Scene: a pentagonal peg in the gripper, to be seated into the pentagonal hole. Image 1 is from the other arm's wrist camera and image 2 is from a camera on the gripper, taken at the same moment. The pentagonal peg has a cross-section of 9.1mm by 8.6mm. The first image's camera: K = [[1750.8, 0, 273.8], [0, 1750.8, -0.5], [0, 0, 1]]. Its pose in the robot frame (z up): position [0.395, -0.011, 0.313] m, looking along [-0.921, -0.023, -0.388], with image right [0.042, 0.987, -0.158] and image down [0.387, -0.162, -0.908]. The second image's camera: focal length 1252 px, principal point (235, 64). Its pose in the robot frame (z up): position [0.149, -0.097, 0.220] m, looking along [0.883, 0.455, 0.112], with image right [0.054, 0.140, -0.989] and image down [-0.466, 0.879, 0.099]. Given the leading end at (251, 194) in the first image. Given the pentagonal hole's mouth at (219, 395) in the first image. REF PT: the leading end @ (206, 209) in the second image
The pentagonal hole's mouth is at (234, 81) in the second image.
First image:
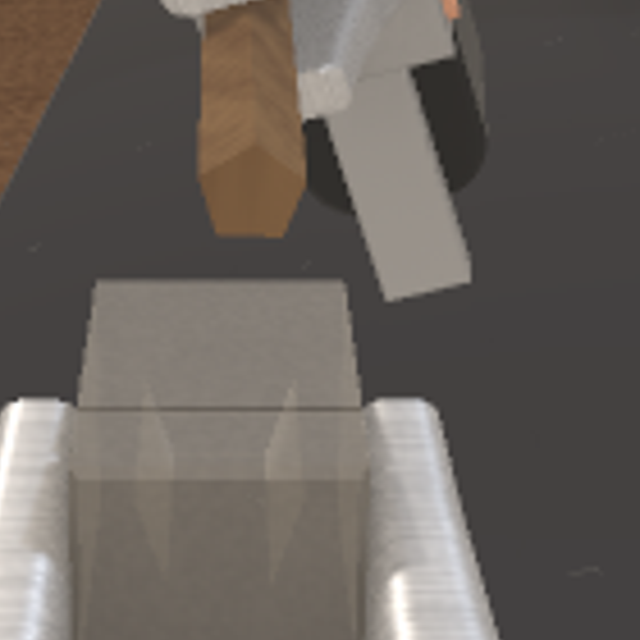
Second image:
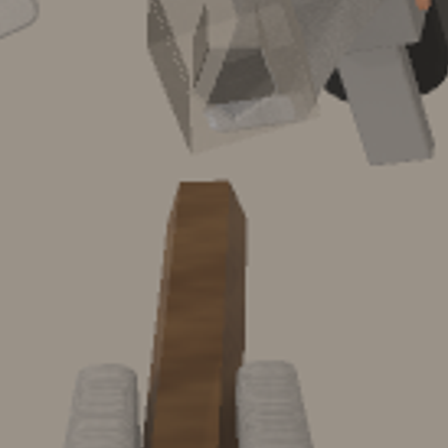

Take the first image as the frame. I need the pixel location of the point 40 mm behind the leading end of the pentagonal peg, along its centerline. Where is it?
(245, 19)
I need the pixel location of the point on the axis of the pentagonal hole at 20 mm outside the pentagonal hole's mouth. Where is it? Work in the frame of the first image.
(220, 271)
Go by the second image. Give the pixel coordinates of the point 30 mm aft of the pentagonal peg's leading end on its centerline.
(193, 393)
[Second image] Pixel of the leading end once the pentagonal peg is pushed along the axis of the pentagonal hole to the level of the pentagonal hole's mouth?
(202, 109)
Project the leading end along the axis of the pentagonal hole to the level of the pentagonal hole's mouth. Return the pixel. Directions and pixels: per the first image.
(256, 328)
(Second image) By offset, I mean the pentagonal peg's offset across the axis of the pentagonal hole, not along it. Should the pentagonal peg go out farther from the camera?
No
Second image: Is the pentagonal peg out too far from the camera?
Yes
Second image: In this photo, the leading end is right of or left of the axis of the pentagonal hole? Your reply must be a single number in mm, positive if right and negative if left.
-4.4
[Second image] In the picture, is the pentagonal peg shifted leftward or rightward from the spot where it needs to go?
It's shifted leftward.
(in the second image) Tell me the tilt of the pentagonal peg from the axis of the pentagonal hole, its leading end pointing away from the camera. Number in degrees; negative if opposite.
-1
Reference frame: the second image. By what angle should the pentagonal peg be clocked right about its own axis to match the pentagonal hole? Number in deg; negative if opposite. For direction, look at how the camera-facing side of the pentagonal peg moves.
+3
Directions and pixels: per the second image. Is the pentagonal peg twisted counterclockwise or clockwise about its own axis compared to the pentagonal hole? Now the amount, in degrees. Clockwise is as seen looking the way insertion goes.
Counterclockwise, 3°
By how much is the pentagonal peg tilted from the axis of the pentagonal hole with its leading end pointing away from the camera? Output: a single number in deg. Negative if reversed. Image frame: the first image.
+4
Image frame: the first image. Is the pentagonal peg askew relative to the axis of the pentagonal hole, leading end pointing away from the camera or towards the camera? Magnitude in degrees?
Away, 4°
